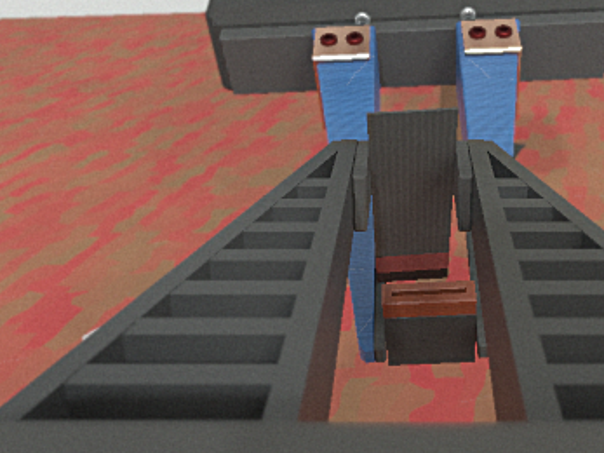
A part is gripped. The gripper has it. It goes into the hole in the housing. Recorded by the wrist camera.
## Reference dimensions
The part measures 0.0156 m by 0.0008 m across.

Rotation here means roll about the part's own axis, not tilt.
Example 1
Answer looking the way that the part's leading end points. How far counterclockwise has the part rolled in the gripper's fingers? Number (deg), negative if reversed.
5
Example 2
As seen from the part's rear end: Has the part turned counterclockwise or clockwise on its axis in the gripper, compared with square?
Counterclockwise
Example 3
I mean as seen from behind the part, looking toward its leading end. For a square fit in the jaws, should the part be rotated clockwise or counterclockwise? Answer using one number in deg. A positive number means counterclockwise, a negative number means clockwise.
-5
